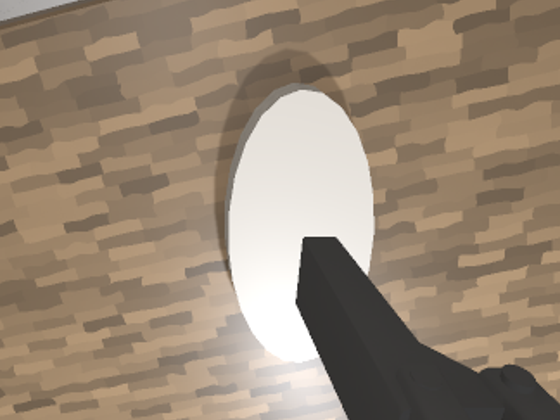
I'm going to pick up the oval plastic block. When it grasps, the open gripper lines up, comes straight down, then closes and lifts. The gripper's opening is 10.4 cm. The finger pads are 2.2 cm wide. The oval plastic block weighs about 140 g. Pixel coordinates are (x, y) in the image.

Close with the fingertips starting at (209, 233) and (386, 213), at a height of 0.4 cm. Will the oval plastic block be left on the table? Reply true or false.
false
